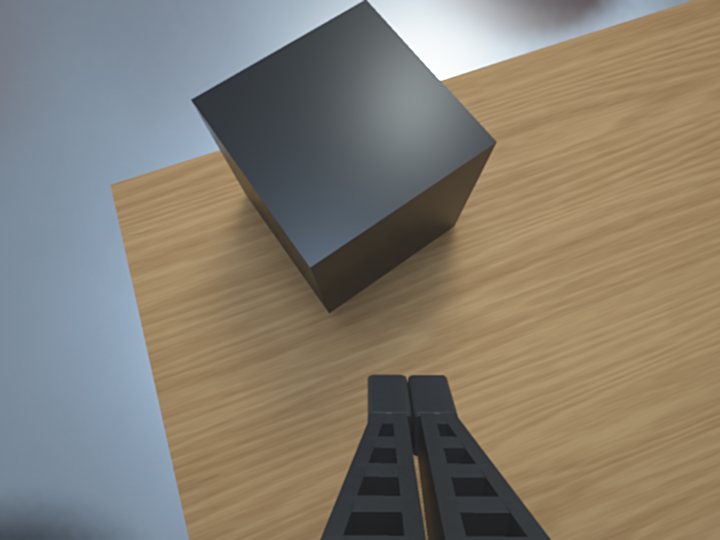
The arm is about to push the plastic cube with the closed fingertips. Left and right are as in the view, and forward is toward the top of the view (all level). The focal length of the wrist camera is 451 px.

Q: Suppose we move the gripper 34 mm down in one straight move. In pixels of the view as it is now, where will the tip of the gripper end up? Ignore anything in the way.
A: (397, 396)

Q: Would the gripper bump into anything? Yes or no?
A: No

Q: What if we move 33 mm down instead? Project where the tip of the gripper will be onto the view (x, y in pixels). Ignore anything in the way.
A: (397, 396)

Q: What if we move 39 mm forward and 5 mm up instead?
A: (403, 240)

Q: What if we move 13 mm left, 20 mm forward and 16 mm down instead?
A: (355, 322)
